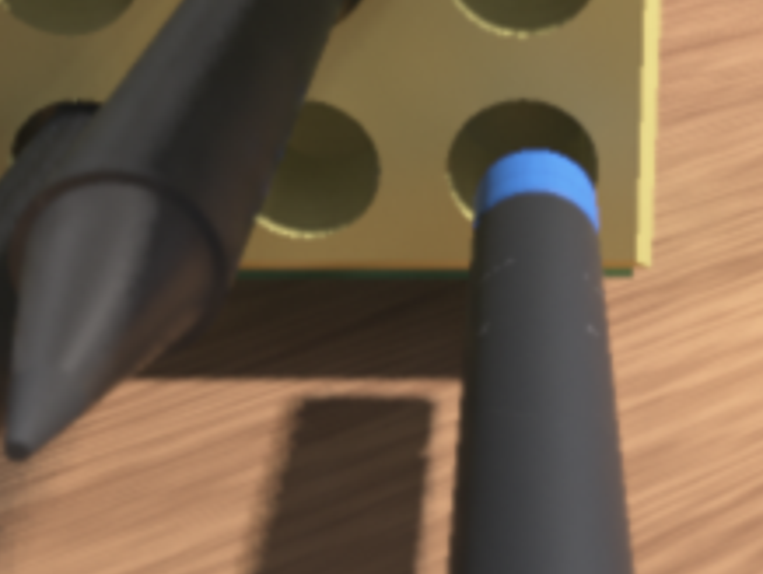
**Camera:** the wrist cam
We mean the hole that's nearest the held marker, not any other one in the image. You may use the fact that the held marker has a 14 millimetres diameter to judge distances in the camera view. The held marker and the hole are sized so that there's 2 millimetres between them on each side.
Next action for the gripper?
Move the held marker 1 mm left and 3 mm toward the camera. Then guide it straight in.

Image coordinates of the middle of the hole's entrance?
(522, 169)

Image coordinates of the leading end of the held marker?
(534, 202)

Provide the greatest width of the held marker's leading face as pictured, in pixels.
103

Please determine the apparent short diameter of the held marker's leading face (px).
92

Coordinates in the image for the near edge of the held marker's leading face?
(534, 155)

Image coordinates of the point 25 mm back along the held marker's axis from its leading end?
(536, 319)

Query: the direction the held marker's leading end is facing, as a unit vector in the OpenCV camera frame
[0.00, -0.33, 0.94]

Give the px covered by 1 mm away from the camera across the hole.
7.7

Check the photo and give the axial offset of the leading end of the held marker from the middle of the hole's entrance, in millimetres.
3

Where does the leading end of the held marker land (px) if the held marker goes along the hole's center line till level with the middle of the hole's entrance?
(534, 190)

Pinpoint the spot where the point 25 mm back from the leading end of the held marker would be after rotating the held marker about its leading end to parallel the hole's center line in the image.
(536, 319)
